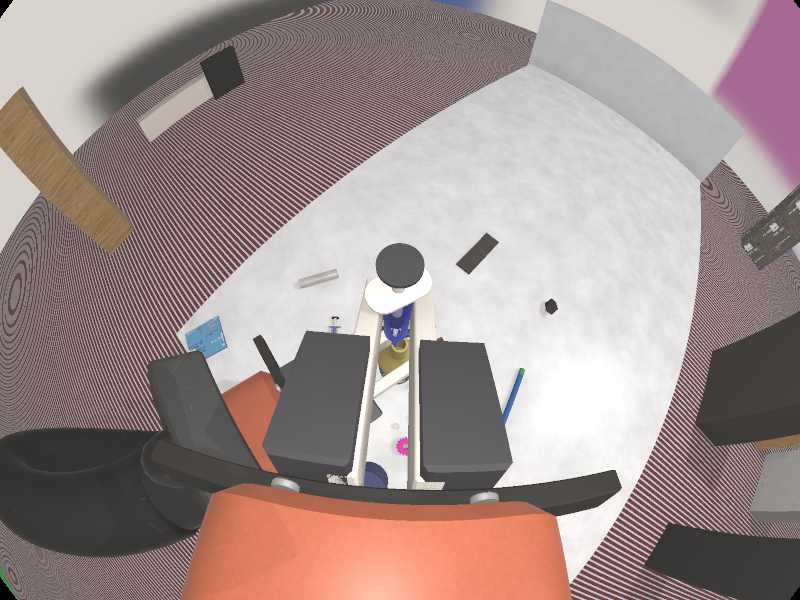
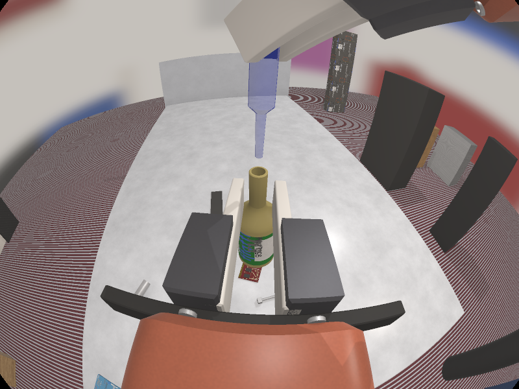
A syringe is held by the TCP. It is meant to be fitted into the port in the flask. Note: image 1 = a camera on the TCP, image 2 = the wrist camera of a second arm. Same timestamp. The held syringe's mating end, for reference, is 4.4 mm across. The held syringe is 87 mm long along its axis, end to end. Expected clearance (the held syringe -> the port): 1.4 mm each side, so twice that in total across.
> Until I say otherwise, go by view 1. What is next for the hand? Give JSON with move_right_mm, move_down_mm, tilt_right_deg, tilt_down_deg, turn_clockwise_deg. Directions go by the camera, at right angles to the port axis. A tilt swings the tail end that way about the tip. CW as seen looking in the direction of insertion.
{"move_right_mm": 2.9, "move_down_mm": -2.1, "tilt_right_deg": 0, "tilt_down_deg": -1, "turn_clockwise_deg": 0}
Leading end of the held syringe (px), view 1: [394, 342]
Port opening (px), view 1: [399, 344]
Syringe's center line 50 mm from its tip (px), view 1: [396, 311]
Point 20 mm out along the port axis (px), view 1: [400, 334]
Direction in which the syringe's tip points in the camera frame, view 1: [-0.04, 0.37, 0.93]
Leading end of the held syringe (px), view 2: [258, 156]
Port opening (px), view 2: [258, 171]
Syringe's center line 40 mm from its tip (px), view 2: [263, 66]
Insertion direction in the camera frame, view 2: [-0.03, 0.75, 0.66]
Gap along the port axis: 10.9 mm
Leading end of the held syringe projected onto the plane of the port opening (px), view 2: [258, 175]
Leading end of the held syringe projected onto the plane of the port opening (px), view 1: [394, 347]
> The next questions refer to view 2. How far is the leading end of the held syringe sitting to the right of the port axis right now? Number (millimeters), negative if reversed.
0.0
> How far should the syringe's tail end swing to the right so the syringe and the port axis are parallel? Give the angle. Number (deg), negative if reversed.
-1
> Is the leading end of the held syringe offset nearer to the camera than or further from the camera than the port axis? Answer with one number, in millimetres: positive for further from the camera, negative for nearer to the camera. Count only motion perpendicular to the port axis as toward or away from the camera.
-3.6
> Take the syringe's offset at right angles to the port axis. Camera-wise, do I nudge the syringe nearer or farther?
farther
